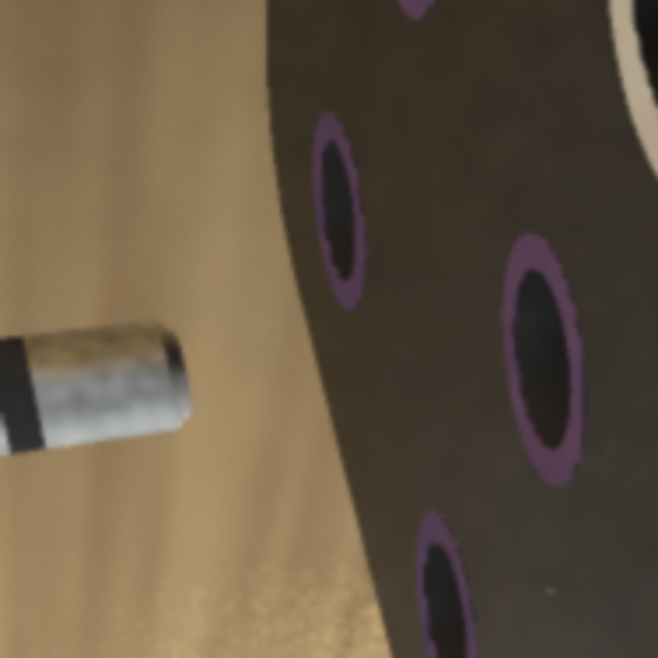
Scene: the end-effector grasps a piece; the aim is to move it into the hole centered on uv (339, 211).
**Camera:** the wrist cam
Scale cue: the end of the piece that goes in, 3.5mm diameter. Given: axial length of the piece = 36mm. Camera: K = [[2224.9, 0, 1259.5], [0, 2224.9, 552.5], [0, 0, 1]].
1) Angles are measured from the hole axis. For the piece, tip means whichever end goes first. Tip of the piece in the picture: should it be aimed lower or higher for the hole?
lower
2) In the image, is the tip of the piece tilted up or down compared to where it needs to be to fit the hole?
up
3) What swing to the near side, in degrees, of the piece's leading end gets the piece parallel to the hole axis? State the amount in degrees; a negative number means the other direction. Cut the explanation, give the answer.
-5
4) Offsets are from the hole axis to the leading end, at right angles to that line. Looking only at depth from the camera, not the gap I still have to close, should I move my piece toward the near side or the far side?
Toward the near side.
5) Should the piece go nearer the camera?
Yes
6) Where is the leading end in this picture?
(184, 372)
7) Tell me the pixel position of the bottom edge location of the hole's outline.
(347, 282)
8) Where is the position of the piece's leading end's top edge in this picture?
(176, 333)
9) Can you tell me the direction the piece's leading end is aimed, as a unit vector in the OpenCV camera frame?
[0.86, -0.18, 0.47]
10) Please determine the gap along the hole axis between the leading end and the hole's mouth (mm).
4.0
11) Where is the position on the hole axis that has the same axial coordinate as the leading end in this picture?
(194, 217)
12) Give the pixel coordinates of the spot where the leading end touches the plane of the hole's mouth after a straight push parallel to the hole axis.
(319, 362)
